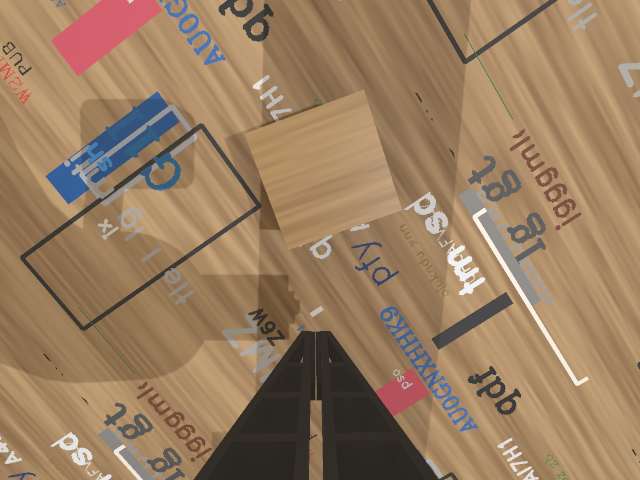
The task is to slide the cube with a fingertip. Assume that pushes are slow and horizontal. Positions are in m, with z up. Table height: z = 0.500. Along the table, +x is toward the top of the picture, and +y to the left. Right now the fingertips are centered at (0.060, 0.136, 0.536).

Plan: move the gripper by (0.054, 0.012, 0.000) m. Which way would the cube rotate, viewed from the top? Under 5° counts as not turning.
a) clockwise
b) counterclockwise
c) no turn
a
